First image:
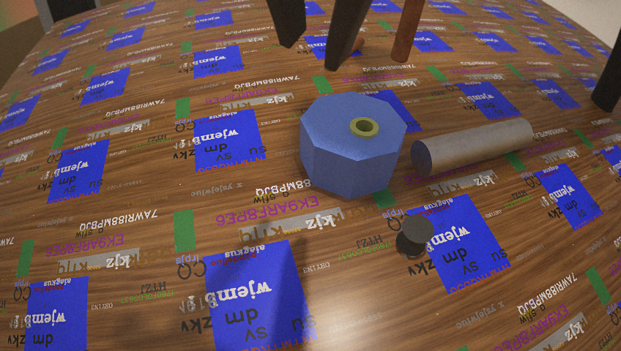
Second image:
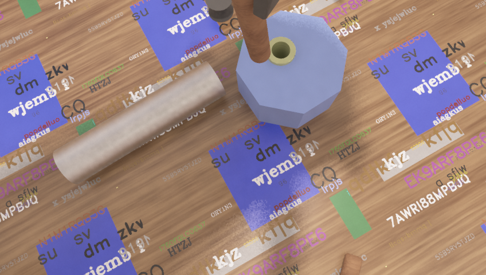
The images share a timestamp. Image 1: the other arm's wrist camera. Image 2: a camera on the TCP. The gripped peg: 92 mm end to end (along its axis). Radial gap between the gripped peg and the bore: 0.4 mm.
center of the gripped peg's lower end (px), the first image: [398, 59]
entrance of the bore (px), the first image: [364, 125]
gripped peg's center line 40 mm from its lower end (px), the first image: [413, 8]
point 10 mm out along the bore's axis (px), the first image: [366, 115]
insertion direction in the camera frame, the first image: [-0.02, 0.66, 0.75]
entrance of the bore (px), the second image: [280, 50]
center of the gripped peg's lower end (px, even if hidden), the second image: [260, 53]
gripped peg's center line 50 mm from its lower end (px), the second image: [251, 15]
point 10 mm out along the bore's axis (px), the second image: [281, 43]
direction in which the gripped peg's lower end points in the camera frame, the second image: [0.13, 0.11, 0.99]
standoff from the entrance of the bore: 45.9 mm
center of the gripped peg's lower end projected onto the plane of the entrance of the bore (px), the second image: [259, 82]
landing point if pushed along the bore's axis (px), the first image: [387, 110]
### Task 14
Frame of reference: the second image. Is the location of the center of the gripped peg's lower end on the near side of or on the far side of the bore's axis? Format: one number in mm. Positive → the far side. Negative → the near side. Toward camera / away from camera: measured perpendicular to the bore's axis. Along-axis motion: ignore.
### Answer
-26.6
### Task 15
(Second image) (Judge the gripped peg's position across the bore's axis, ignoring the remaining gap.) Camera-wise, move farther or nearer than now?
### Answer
Farther
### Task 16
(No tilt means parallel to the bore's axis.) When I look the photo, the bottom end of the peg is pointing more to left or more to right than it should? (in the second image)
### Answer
right
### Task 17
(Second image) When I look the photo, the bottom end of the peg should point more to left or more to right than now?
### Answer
left
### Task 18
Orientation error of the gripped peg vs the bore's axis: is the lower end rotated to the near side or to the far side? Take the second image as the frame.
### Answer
far side
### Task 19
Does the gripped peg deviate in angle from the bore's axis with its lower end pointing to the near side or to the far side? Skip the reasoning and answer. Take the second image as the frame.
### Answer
far side
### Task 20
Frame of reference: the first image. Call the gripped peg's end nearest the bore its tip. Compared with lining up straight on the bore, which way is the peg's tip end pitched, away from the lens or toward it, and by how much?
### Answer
Toward the lens, 7°
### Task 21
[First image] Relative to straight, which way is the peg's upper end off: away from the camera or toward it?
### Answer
Its upper end is off away from the camera.
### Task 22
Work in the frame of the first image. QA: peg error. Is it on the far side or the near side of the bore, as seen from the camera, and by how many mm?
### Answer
Far side, 25.7 mm
